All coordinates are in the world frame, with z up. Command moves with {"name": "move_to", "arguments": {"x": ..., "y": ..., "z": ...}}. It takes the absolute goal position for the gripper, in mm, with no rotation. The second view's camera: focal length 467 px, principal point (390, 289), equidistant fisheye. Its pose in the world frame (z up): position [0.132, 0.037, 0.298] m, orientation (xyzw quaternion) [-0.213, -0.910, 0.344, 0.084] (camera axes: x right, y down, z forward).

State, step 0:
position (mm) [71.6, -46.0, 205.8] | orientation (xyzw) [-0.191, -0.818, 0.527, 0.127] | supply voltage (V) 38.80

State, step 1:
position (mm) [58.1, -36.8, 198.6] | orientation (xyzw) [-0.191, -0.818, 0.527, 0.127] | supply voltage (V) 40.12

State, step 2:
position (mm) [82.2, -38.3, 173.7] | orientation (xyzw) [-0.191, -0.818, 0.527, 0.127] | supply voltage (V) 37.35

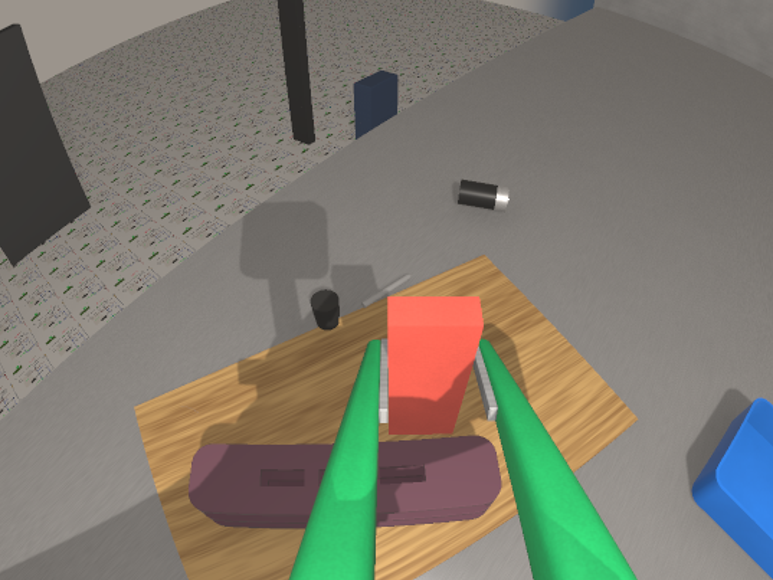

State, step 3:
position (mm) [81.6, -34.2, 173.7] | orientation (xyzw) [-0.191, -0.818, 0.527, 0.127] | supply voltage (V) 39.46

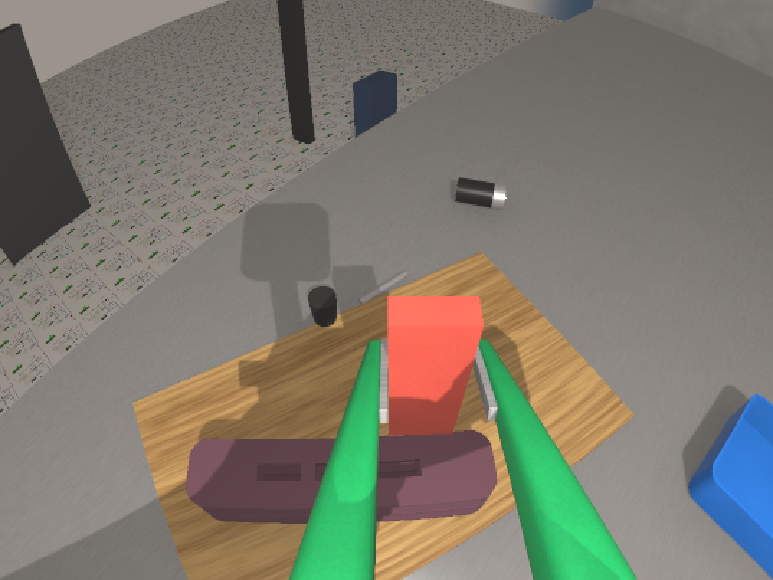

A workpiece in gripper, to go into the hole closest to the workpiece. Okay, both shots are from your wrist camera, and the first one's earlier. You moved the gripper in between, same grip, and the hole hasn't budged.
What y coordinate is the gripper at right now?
-34.2
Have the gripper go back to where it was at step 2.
{"name": "move_to", "arguments": {"x": 82.2, "y": -38.3, "z": 173.7}}
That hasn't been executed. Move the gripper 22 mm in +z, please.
{"name": "move_to", "arguments": {"x": 81.6, "y": -34.2, "z": 195.7}}
